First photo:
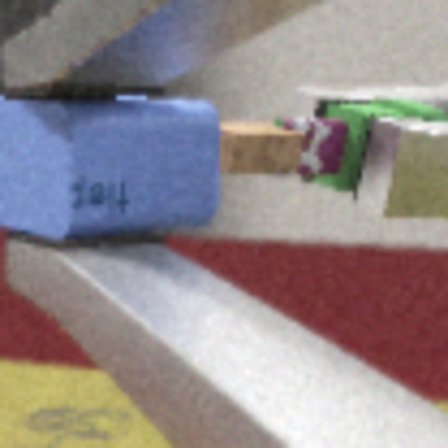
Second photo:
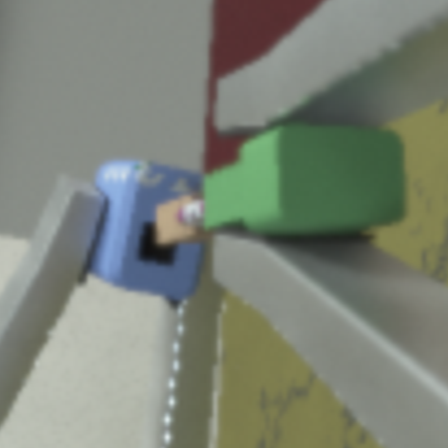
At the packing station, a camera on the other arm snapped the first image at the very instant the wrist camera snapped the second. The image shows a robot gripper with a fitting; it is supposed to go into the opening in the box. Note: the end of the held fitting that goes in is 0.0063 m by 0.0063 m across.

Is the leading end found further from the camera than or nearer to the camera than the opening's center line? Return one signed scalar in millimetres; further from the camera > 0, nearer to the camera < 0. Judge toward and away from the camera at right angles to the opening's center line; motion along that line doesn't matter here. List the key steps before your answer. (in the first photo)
The first photo: leading end at (218, 148), opening at (186, 155)
The second photo: leading end at (175, 225), opening at (158, 244)
Let g be the gap along the axis, d the offset away from the first photo's camera, and s the offset downward in the first photo
s ≈ -0.8 mm
In the first photo it looks 4.8 mm out along the axis: 0.77 g - 0.63 d = 4.8
In the second photo it looks -3.6 mm across the axis (down is positive): -1.0 d + 0.02 s = -3.6
Solving: g = 9.2 mm, d = 3.6 mm
So: 3.6
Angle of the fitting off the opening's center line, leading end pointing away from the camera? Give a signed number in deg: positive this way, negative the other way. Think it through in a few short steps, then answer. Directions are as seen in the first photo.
Leading end at (218, 148)
30 mm back along its center line: (330, 147)
If it were straight, that would be at (353, 146)
The difference has a component of 21.3 px further from the camera
At about 4.37 px/mm, that's 21.3 / 4.37 = 4.9 mm
Its back end leans asin(4.9 / 30) = 9° that way, so its leading end points nearer to the camera
So: -9
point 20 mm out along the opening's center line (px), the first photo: (287, 152)
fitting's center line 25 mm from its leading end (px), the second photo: (232, 208)
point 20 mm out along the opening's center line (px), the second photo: (192, 253)
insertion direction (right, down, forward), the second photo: [-0.26, -0.12, 0.96]
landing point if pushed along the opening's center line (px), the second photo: (160, 222)
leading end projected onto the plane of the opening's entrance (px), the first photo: (169, 149)
